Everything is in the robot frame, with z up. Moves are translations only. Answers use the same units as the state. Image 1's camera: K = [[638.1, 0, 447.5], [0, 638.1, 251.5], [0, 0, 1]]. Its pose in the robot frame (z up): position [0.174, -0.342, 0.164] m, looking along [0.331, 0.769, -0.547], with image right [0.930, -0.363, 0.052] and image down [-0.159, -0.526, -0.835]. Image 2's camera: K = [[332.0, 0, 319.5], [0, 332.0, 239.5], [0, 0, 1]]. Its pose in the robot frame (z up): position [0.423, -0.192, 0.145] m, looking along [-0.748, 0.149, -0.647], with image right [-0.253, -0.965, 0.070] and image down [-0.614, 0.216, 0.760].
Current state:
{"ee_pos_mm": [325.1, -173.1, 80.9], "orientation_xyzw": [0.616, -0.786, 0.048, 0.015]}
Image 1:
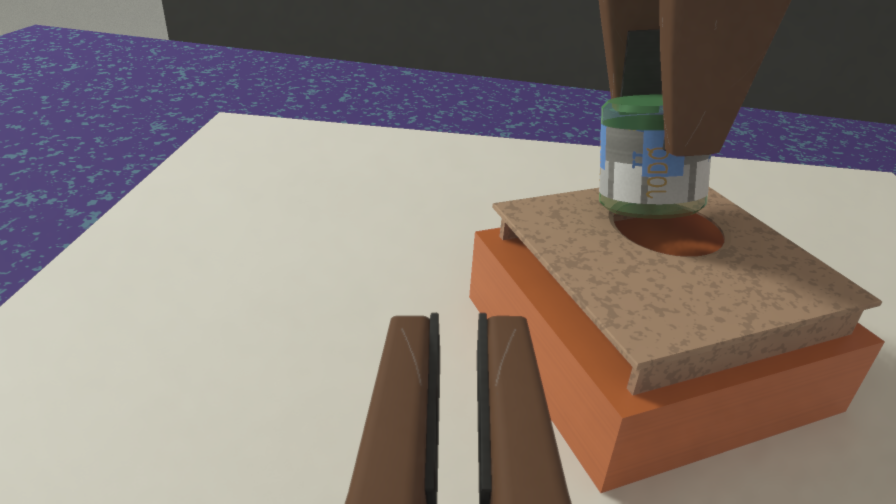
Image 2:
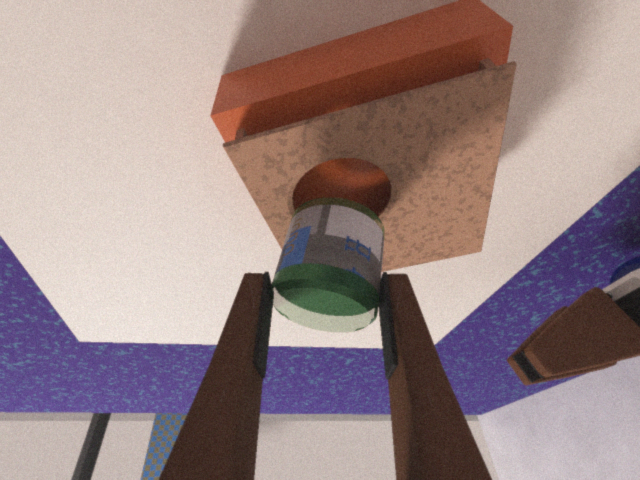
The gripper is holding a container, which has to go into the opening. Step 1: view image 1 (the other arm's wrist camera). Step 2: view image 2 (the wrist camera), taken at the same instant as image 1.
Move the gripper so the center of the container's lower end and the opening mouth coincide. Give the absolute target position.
[331.8, -177.0, 74.1]
